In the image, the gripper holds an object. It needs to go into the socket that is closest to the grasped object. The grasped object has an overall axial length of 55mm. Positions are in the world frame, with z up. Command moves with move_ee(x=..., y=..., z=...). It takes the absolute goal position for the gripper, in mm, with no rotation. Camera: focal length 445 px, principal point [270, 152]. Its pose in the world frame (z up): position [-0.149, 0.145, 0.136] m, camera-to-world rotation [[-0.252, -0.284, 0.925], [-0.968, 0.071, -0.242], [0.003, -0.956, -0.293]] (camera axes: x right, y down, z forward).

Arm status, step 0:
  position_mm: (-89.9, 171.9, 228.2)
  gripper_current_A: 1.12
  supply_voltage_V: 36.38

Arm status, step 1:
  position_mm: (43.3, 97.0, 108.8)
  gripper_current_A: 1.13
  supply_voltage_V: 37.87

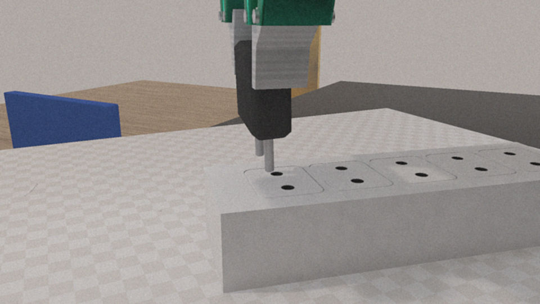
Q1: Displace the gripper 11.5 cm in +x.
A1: move_ee(x=158.3, y=97.0, z=108.8)

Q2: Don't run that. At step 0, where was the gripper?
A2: (-89.9, 171.9, 228.2)
